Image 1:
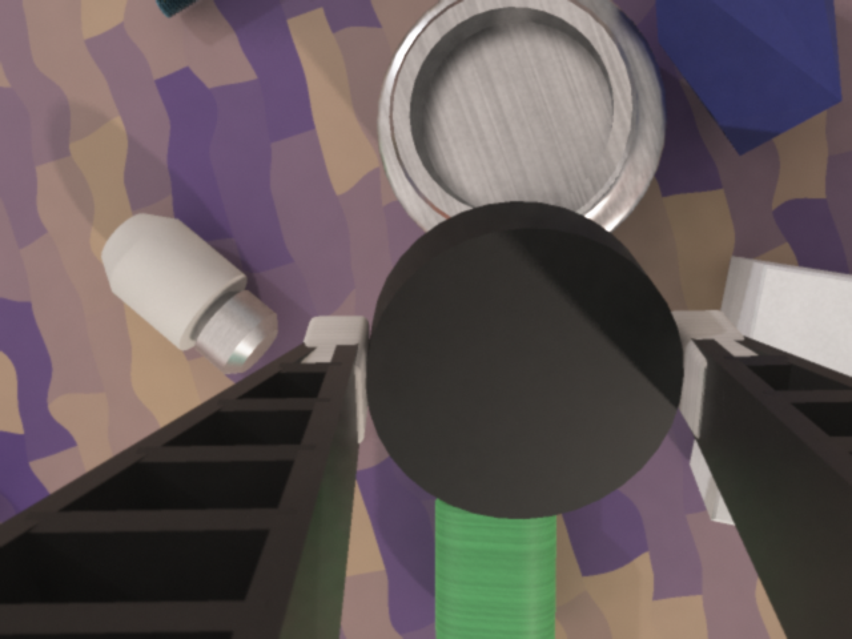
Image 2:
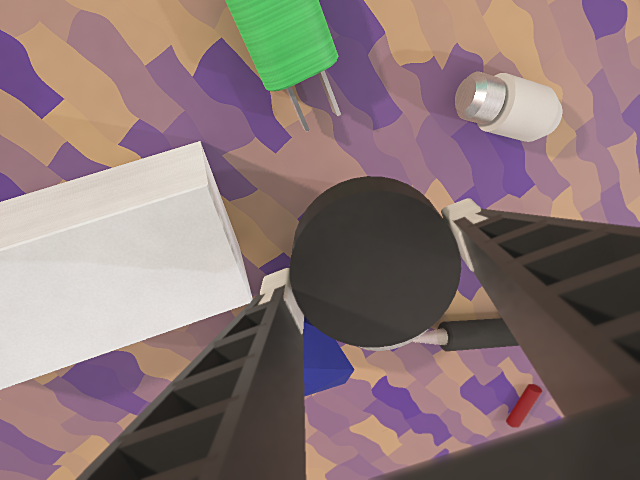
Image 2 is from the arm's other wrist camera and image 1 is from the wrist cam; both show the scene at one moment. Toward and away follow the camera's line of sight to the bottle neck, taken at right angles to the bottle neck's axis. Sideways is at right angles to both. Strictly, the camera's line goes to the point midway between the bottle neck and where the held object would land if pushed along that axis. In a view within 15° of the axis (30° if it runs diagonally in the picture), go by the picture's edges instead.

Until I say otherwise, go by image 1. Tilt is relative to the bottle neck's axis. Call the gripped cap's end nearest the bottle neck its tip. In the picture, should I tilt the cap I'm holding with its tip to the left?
No

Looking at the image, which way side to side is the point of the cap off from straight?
Left

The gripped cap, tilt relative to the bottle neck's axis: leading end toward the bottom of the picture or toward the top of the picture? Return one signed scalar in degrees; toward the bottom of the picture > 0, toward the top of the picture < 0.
-14

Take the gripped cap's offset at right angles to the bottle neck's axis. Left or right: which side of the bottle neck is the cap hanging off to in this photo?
right

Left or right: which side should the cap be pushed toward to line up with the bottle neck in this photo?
left

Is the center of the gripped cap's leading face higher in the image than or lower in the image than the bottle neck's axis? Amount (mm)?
lower, 38.7 mm

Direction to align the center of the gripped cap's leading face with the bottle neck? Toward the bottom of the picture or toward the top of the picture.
up

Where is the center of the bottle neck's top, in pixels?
(509, 112)

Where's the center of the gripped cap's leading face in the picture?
(514, 340)

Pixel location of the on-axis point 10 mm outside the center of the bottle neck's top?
(504, 105)

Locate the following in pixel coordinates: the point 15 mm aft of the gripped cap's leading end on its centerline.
(523, 377)

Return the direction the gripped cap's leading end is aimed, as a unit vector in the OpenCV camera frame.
[0.00, -0.35, 0.94]

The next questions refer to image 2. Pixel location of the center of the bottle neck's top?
(394, 307)

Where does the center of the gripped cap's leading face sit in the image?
(369, 251)

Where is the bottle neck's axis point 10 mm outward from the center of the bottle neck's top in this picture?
(405, 323)

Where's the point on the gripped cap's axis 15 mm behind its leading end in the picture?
(374, 271)

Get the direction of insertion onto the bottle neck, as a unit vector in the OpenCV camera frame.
[-0.26, -0.48, 0.83]

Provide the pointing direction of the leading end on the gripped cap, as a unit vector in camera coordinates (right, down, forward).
[0.00, -0.35, 0.94]

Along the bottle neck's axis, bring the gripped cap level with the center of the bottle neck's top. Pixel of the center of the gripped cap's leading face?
(355, 230)

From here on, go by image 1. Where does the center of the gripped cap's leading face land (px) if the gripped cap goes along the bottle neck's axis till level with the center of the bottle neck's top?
(520, 330)

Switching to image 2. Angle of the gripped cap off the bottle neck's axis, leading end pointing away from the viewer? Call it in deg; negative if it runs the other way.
+16

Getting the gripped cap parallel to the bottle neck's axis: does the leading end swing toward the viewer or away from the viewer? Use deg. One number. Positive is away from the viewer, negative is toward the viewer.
-16
